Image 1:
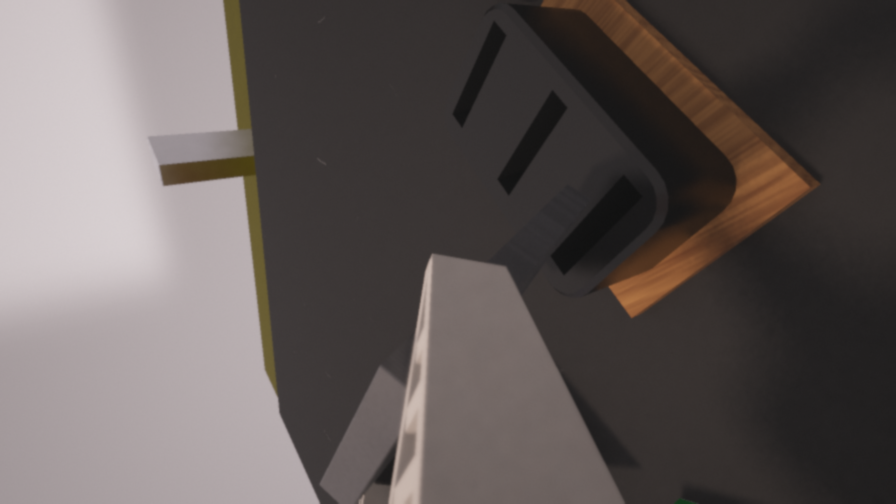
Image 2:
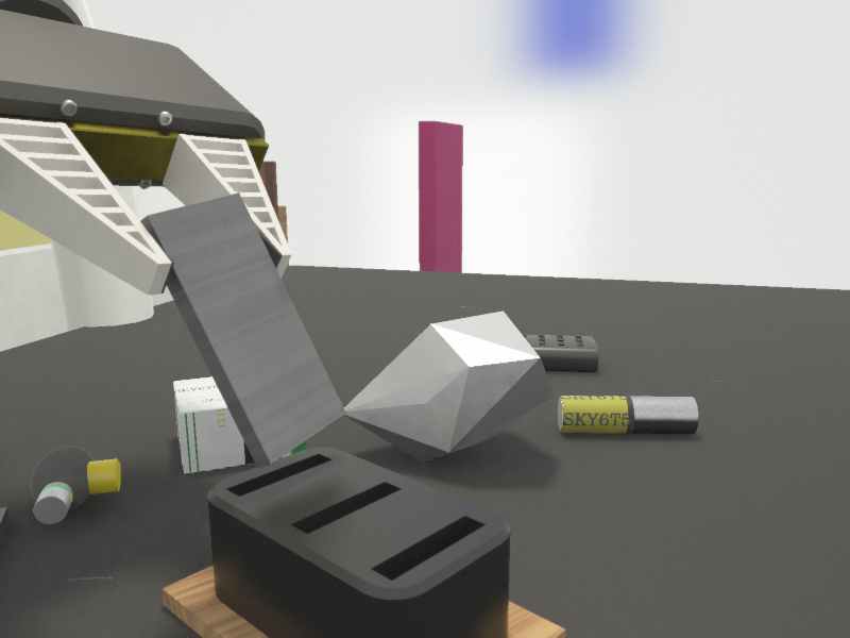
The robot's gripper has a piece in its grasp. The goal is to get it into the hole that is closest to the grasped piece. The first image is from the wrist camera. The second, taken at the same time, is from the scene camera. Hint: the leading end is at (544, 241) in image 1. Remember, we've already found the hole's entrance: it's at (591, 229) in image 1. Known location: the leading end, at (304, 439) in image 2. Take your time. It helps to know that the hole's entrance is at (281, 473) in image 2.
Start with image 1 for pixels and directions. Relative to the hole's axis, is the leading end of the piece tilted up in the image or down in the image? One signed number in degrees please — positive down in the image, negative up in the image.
-16
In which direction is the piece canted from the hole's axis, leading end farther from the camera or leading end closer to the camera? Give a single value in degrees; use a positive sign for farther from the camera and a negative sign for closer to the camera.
21
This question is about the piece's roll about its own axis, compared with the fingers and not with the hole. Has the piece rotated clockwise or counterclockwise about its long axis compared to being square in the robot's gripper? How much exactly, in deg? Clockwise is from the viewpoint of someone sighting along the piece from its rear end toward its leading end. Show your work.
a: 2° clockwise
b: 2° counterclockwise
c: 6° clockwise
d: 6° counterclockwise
Across its leading end, its midline runs from (534, 234) to (555, 249)
Square in the fingers, that would run from (534, 235) to (555, 248)
So it's rolled about 2° clockwise
Answer: a
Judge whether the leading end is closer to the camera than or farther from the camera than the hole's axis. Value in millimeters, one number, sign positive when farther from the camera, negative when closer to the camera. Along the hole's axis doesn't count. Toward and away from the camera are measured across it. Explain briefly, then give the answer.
Image 1: leading end at (544, 241), hole at (591, 229)
Image 2: leading end at (304, 439), hole at (281, 473)
Let g be the gap along the axis, d the offset away from image 1's camera, and s the offset downward in image 1
s ≈ -0.2 mm
In image 1 it looks 12.3 mm out along the axis: 0.65 g + 0.76 d = 12.3
In image 2 it looks 9.7 mm out along the axis: 0.91 g + 0.07 d + 0.41 s = 9.7
Solving: g = 10.2 mm, d = 7.5 mm
Answer: 7.5
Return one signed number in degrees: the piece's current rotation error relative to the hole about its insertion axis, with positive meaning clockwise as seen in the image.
-8
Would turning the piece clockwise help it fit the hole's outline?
Yes.
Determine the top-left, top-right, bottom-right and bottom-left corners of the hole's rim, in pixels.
(623, 174), (642, 196), (563, 275), (550, 255)
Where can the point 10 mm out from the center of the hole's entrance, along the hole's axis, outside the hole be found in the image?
(565, 237)
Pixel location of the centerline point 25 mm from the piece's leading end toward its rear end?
(508, 282)
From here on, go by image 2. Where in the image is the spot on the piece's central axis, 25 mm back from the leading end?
(268, 367)
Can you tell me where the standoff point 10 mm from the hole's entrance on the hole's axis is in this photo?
(280, 443)
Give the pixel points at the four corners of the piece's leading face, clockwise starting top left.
(257, 468), (333, 417), (346, 413), (271, 464)
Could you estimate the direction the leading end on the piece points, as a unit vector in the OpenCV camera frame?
[0.43, 0.90, 0.08]
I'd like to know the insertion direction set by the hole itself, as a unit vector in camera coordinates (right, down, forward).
[0.01, 0.98, 0.22]
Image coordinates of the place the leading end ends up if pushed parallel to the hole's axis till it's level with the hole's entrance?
(305, 470)
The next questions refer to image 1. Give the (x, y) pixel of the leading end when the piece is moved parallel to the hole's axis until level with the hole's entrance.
(570, 234)
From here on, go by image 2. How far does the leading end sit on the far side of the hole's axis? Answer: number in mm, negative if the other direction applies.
1.1
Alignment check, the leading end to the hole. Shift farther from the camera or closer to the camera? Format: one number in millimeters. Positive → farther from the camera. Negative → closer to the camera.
-1.1
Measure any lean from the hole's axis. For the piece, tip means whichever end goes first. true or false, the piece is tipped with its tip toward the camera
true
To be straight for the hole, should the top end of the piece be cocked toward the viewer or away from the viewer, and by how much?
Toward the viewer, 13°
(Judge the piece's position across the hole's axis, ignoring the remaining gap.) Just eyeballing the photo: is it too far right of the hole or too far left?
It's too far right.
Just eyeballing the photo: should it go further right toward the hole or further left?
It should go further left.
